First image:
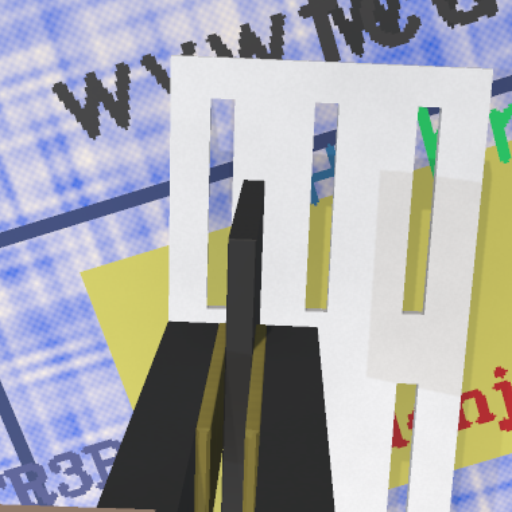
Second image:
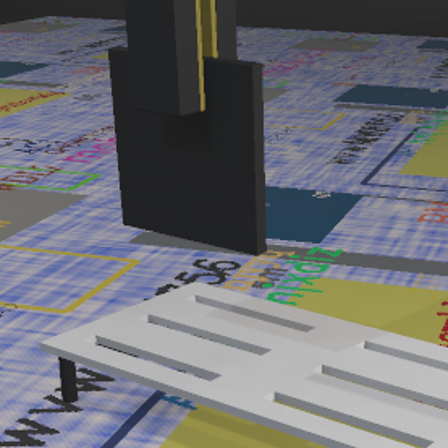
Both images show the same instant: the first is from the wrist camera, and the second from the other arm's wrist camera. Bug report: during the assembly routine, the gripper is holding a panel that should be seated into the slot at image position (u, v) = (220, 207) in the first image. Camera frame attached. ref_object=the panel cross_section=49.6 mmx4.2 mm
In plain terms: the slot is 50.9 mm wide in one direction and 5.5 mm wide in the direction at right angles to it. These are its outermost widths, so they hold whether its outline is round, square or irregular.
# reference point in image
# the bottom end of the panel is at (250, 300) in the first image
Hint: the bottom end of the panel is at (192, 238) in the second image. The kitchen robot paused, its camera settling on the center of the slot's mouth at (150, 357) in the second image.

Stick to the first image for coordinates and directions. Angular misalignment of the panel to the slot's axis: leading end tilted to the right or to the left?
Right
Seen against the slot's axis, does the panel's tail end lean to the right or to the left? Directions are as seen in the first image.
Left
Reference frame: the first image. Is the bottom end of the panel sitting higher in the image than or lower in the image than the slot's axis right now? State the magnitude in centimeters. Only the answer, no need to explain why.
1.2 cm lower
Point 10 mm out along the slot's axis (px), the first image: (218, 216)
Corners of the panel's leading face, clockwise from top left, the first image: (243, 179), (265, 180), (256, 413), (236, 412)
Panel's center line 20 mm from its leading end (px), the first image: (246, 333)
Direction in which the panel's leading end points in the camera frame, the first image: [-0.01, -0.26, 0.96]
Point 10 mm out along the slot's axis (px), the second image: (148, 325)
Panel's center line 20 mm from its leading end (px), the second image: (188, 168)
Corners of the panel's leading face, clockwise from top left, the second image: (123, 225), (132, 221), (266, 252), (257, 256)
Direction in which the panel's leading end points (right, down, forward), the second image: [0.00, 0.89, 0.46]
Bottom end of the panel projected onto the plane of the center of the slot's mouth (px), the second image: (195, 358)
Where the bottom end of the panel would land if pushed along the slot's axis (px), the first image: (250, 254)
